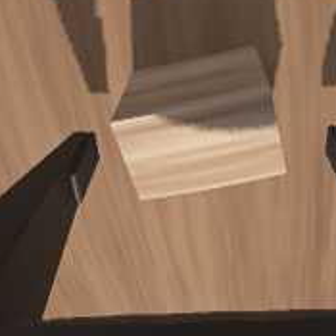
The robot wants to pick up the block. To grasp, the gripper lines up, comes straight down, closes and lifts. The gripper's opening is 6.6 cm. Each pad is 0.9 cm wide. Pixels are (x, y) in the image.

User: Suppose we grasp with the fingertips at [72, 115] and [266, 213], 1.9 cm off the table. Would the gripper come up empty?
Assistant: Yes
